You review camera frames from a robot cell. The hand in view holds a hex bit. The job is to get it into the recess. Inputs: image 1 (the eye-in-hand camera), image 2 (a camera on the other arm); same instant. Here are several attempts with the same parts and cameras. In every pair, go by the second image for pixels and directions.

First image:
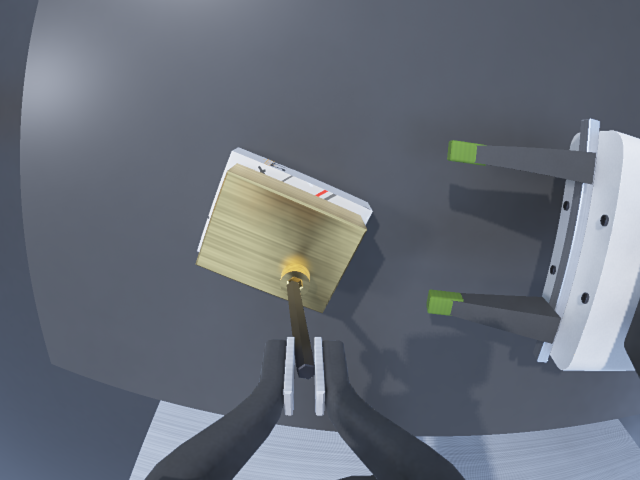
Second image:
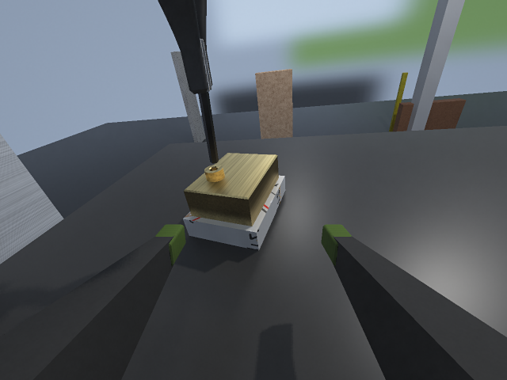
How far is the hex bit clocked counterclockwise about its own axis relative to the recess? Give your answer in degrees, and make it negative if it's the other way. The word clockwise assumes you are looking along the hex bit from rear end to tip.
4
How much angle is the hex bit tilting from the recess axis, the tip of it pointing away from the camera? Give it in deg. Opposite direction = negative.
7
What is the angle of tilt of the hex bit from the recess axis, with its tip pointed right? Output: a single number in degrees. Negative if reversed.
-3
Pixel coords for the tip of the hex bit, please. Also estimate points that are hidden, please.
(214, 161)
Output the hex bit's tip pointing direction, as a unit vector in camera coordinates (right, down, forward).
[0.03, 0.79, 0.61]

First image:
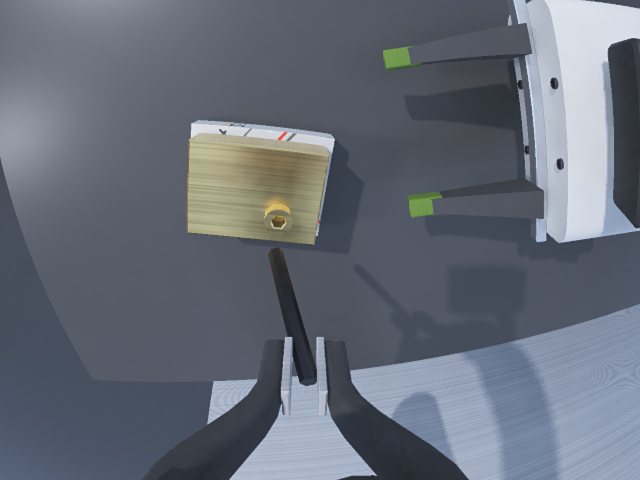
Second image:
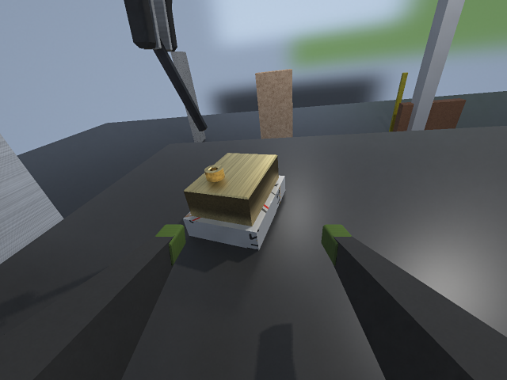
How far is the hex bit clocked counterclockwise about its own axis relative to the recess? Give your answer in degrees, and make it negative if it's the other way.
13
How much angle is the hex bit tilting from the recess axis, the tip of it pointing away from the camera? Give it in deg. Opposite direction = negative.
2
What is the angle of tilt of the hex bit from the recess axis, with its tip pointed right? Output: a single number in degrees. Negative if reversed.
16
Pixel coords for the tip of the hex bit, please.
(203, 129)
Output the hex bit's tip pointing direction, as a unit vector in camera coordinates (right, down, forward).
[0.36, 0.73, 0.58]

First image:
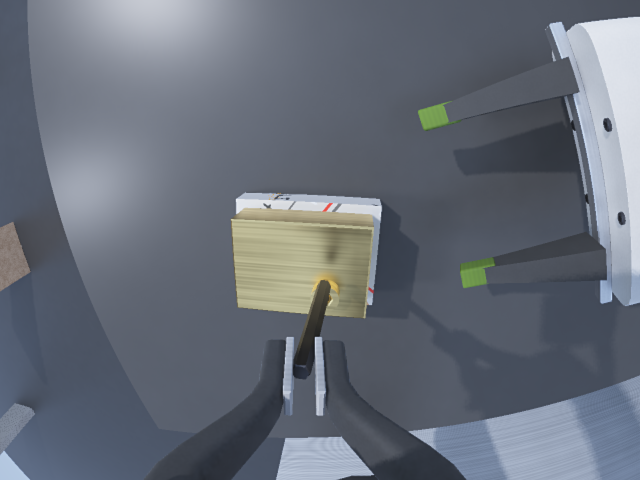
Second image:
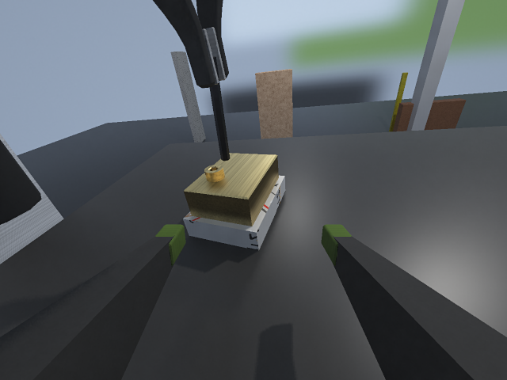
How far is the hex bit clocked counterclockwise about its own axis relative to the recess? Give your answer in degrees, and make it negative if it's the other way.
0
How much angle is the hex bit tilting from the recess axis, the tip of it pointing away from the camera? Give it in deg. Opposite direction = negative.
0
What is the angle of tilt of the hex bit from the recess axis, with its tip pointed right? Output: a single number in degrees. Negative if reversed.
-2
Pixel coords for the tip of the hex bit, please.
(225, 159)
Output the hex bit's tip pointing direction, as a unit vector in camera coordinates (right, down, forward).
[0.07, 0.86, 0.51]

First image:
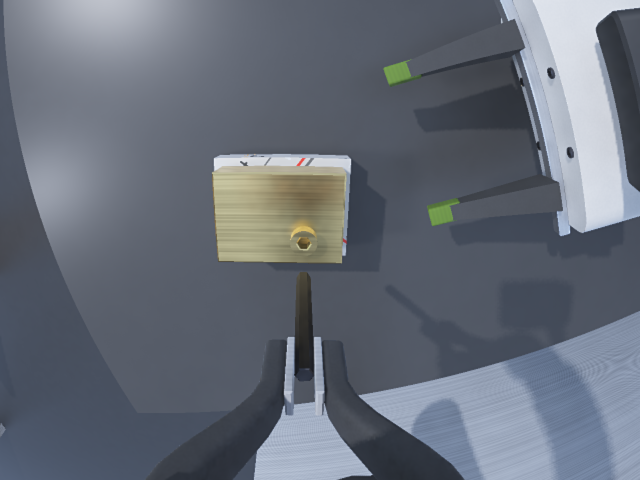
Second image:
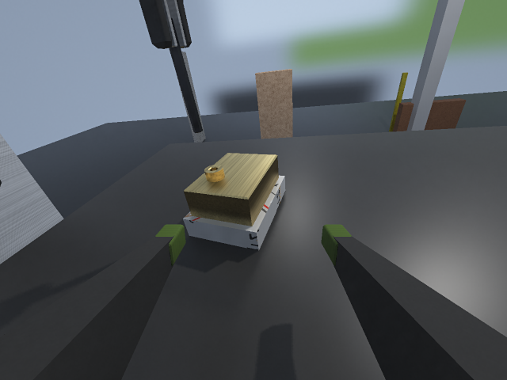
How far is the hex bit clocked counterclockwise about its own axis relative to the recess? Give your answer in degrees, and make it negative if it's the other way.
2
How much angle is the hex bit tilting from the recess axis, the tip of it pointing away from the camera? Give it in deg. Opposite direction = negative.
-1
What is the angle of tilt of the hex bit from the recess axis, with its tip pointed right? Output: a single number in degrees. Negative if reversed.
2
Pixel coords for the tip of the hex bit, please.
(198, 131)
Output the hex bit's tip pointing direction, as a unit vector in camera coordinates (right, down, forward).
[0.14, 0.84, 0.52]
